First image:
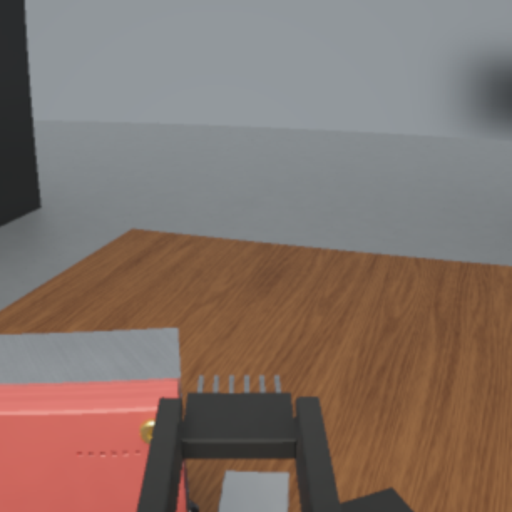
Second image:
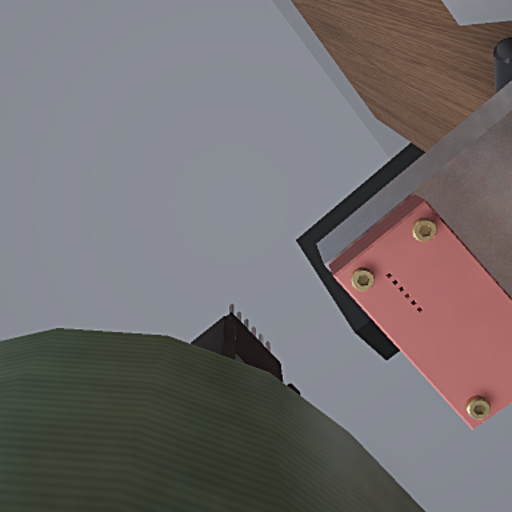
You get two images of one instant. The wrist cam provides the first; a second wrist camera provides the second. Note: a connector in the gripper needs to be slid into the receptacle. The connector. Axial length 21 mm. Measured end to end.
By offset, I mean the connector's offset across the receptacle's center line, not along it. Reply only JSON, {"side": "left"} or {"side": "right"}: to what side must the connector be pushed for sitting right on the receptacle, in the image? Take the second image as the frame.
{"side": "right"}
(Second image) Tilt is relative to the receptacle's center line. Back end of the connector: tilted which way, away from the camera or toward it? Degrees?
Away from the camera, 6°
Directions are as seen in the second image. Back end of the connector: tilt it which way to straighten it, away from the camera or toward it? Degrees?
Toward the camera, 6°
